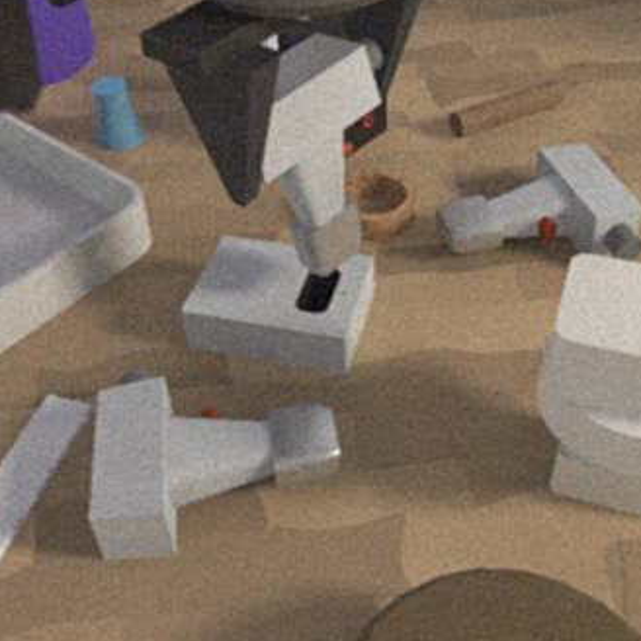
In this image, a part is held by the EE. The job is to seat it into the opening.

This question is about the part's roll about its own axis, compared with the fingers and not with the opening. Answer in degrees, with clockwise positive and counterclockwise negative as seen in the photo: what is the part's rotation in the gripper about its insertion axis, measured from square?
+7°
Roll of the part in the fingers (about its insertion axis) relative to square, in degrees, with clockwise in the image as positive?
7°
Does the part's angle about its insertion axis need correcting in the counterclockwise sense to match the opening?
Yes.
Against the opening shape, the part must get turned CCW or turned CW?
CCW
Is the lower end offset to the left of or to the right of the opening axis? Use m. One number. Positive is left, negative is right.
-0.005
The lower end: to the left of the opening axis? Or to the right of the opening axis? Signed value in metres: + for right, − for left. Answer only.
0.005
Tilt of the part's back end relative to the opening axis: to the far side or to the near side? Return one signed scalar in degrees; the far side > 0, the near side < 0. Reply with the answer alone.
2
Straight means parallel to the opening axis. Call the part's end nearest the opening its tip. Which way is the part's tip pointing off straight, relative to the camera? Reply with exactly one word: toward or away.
toward
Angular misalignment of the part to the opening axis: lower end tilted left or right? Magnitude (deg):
Right, 9°
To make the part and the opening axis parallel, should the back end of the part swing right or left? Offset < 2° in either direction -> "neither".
Right
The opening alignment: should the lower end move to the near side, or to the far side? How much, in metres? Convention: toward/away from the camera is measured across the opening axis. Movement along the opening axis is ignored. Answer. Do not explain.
0.000 m
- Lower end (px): (333, 257)
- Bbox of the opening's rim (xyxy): [295, 266, 341, 313]
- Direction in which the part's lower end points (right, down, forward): [0.20, 0.77, 0.61]
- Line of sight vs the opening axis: 47°
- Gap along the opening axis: 0.013 m
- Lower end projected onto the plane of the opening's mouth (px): (335, 288)
